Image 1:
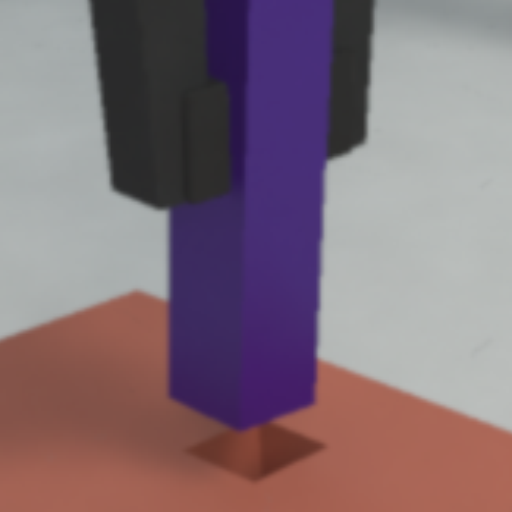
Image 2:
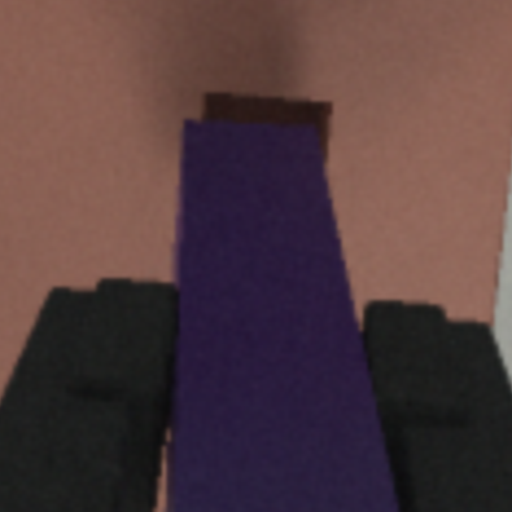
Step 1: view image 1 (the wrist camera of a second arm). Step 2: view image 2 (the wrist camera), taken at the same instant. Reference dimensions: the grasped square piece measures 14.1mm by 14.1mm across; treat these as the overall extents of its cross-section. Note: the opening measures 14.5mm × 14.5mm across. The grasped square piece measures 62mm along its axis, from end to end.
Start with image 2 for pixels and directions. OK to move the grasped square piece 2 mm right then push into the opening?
Not yet. Swing the grasped square piece's tail end 4° left and 3° towards the camera, pivoting on its tip. Then make that move, and slide it straight in.
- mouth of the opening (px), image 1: x=256, y=448
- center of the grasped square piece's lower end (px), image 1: x=242, y=401
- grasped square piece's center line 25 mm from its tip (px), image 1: x=246, y=227
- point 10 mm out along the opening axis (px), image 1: x=251, y=383
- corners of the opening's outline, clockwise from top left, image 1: x=182, y=450, x=258, y=416, x=329, y=446, x=254, y=482
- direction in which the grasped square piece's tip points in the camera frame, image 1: [-0.10, 0.87, 0.48]
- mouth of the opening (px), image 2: x=263, y=158
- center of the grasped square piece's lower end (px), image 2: x=244, y=185
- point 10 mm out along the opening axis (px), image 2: x=261, y=195
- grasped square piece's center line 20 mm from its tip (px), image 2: x=252, y=285
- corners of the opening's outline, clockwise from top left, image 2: x=204, y=91, x=332, y=102, x=321, y=224, x=194, y=214
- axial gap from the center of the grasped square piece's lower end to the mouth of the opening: 8 mm
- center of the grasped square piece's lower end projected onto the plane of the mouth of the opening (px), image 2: x=246, y=156
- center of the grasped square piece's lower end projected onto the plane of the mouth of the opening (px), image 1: x=246, y=452
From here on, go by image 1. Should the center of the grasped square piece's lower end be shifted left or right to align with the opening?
right
